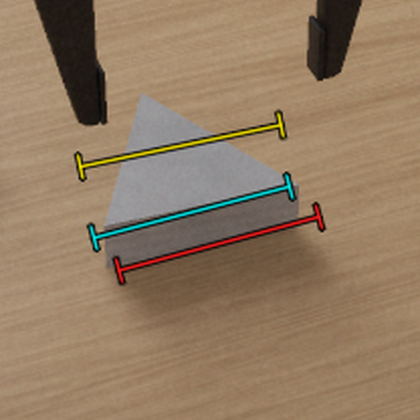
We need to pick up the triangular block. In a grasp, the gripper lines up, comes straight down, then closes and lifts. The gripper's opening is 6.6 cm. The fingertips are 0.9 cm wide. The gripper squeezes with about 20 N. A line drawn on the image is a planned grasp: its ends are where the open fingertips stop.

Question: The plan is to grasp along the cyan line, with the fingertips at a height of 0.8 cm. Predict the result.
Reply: It's held firmly, and lifts cleanly.
